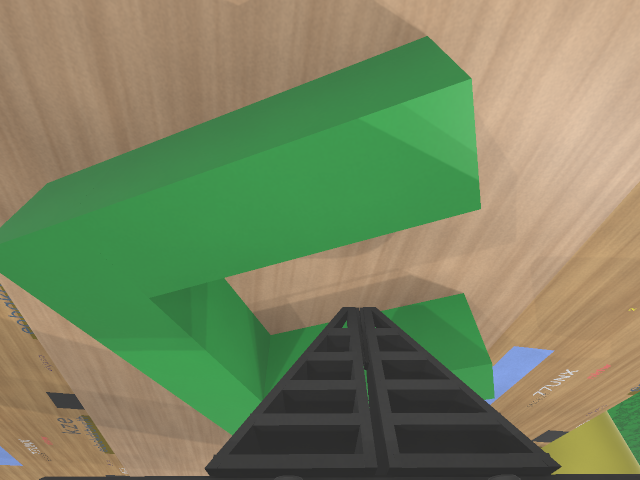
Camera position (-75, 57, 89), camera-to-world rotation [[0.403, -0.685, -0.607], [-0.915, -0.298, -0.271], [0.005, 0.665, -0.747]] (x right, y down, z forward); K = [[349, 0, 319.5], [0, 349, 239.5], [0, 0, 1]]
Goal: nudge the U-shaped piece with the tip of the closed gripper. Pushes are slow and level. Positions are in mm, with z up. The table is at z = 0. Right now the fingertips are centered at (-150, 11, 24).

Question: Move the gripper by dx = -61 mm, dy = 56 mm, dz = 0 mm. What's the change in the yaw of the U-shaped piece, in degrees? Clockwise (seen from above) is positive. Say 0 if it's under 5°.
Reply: 0

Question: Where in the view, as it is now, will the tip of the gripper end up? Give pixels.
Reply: (147, 367)

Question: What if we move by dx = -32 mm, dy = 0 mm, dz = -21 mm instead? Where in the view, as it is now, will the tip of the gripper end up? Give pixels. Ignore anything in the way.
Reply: (317, 314)
